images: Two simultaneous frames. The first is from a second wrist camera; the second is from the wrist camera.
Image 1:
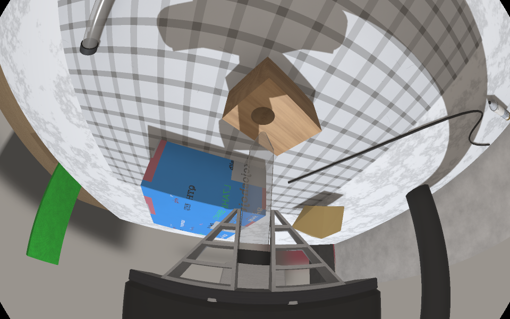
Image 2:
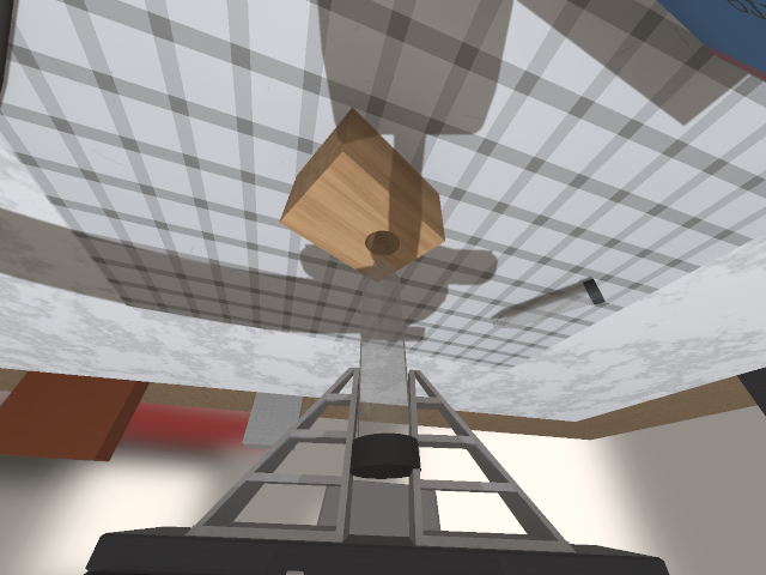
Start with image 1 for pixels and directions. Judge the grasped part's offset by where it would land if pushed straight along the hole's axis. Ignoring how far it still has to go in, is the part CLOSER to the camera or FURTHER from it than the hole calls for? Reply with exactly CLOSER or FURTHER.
FURTHER
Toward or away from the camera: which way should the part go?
Toward the camera
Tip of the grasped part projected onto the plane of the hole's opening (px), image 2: (381, 238)
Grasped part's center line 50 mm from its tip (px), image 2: (382, 359)
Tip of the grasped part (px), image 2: (380, 260)
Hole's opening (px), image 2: (382, 243)
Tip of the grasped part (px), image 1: (263, 133)
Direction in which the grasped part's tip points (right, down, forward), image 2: [-0.02, -0.74, 0.67]
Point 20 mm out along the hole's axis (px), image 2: (381, 275)
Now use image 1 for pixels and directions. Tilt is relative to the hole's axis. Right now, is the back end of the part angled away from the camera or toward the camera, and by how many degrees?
Away from the camera, 6 degrees
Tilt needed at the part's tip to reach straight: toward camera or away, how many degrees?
Away, 6°
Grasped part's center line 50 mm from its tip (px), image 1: (257, 204)
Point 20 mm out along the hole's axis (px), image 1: (262, 135)
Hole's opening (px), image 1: (262, 116)
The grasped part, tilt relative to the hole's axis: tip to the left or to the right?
Right
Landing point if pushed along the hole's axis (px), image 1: (263, 119)
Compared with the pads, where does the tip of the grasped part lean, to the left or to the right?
Right
